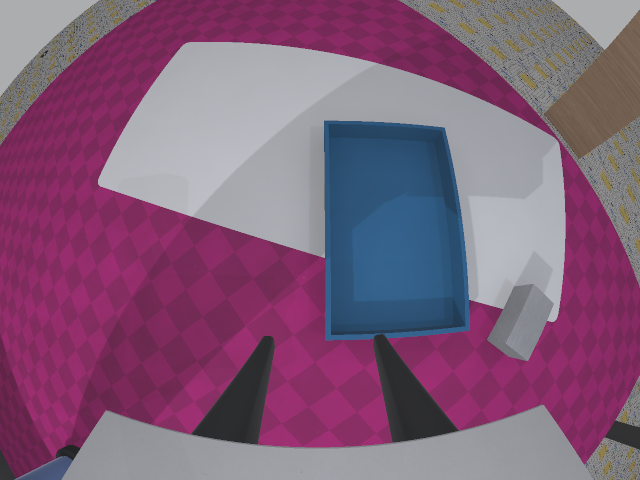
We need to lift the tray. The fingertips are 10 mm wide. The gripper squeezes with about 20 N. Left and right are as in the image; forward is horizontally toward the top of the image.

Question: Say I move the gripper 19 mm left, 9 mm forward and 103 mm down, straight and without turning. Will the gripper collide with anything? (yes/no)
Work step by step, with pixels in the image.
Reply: Path of the gripper's tip: [323, 343] to [301, 314]
Height above the table: 95 mm to -8 mm
After 79 mm, a finger hits the tray at [340, 334].
Answer: yes
